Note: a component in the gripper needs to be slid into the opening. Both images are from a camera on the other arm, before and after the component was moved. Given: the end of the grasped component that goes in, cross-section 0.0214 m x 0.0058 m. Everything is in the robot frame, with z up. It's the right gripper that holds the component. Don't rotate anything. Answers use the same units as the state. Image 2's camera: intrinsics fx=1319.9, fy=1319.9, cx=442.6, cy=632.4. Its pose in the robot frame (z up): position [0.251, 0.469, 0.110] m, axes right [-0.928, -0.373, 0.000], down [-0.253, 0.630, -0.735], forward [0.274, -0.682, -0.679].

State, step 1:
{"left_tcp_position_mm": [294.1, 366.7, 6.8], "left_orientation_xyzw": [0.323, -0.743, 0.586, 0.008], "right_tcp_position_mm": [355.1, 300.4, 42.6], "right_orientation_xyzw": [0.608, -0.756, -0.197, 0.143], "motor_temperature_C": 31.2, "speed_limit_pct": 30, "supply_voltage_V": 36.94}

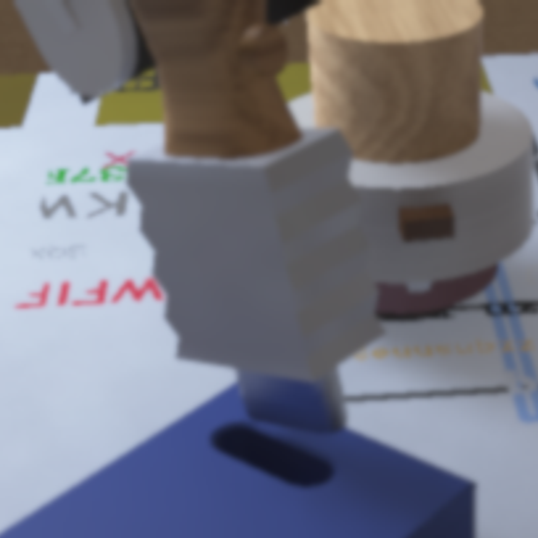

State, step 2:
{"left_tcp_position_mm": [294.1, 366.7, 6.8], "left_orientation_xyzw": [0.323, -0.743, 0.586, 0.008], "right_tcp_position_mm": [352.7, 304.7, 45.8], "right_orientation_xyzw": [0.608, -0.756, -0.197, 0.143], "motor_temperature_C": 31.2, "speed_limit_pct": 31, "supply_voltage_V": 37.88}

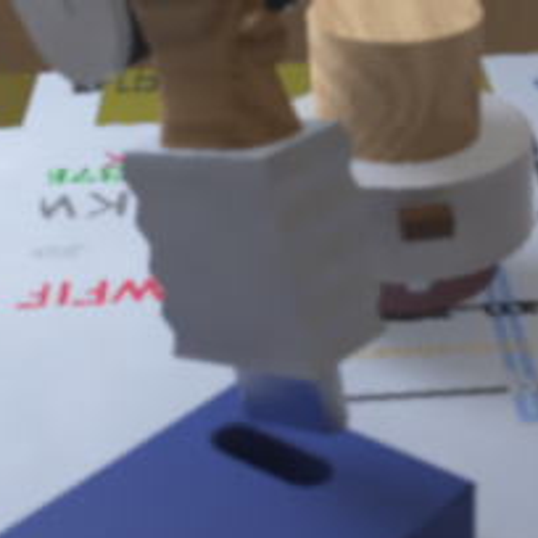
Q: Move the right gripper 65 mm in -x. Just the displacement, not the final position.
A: [-65.0, 0.0, 0.0]
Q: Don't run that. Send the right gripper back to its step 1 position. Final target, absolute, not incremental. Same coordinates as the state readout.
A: [355.1, 300.4, 42.6]
